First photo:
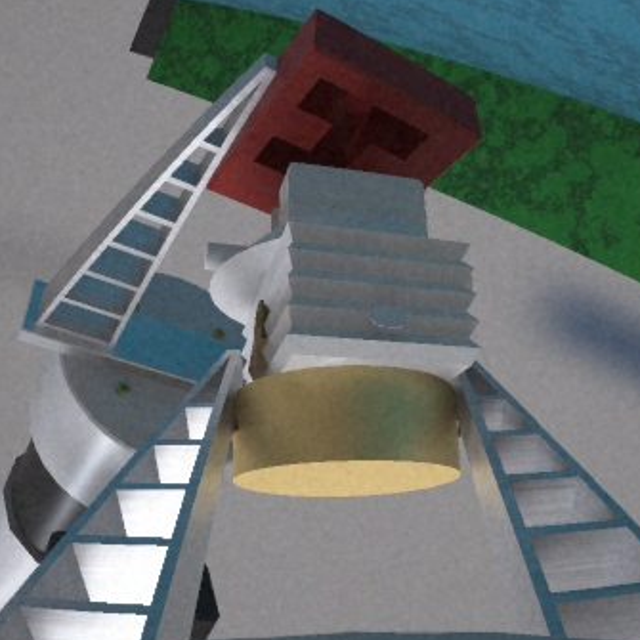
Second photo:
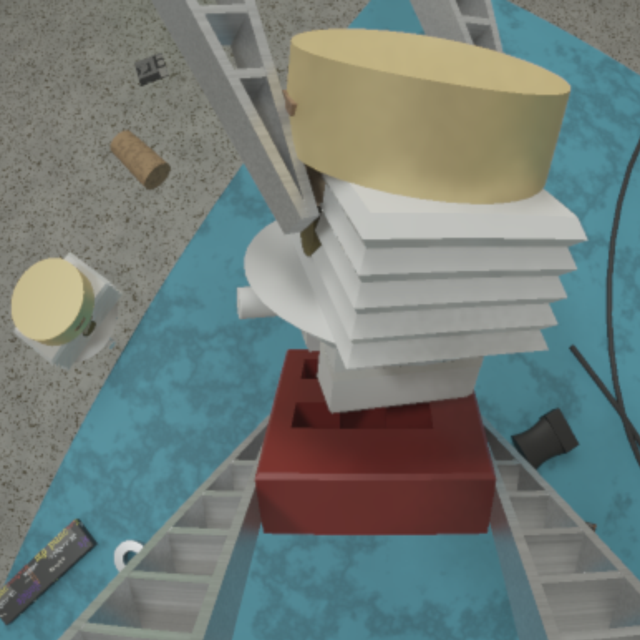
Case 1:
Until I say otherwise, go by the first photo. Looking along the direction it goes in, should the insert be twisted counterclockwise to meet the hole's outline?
No.
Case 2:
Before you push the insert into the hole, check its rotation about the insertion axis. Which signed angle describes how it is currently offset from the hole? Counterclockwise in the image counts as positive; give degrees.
+18°
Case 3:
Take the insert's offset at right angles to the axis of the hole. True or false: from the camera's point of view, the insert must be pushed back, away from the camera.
False
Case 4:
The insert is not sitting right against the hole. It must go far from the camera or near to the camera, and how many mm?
Near to the camera, by 7 mm.
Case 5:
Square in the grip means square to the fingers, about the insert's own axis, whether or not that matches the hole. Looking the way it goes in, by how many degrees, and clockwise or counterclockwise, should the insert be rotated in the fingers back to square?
It should be rotated 16° counterclockwise back to square.
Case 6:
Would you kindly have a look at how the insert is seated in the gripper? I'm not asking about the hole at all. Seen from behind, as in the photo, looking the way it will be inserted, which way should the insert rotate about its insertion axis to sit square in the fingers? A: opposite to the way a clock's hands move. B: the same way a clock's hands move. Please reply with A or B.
A
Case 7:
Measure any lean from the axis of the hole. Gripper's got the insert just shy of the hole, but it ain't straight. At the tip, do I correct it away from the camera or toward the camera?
Away
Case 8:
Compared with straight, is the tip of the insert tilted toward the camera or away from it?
The tip is tilted 11° toward the camera.
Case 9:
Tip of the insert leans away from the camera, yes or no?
No
